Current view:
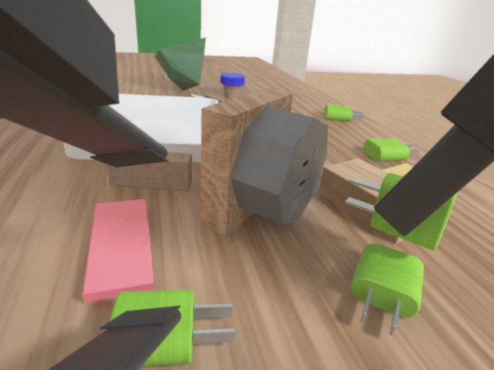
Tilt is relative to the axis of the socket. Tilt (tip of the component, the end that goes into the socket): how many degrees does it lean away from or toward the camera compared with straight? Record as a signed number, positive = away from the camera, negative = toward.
6°
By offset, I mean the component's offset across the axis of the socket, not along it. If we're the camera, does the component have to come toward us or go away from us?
toward us
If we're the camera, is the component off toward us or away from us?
away from us
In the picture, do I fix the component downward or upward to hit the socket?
Fix it upward in the picture.
